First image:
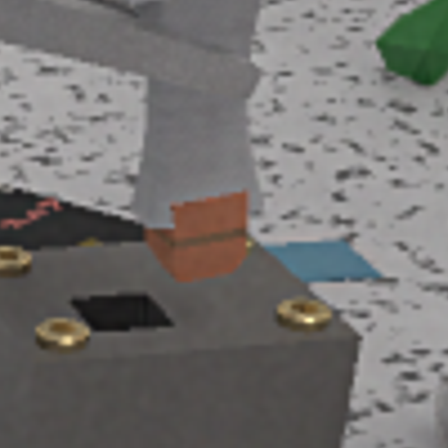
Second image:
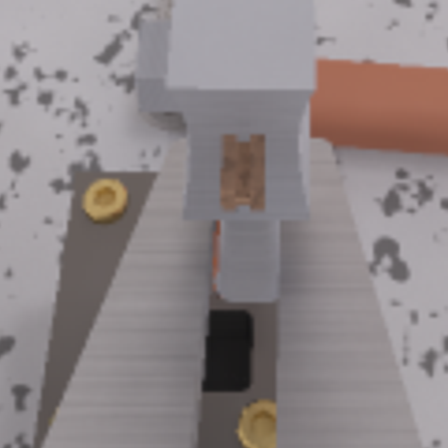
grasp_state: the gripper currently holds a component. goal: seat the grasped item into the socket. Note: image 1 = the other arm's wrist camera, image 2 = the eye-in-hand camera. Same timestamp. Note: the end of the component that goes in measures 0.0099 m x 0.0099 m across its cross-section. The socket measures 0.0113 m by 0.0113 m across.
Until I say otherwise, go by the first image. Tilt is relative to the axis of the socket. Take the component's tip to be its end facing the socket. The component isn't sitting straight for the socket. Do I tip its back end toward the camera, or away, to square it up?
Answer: Away
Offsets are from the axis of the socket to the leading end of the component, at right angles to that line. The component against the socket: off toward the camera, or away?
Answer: toward the camera
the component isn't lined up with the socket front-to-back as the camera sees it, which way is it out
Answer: forward, toward the camera
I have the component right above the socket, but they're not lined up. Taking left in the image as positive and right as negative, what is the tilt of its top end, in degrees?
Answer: 6°
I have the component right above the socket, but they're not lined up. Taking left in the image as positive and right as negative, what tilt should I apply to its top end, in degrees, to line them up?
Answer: -6°
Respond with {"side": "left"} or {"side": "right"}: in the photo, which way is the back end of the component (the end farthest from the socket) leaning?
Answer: {"side": "left"}
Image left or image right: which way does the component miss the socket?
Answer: Image right
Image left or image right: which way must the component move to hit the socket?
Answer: Image left
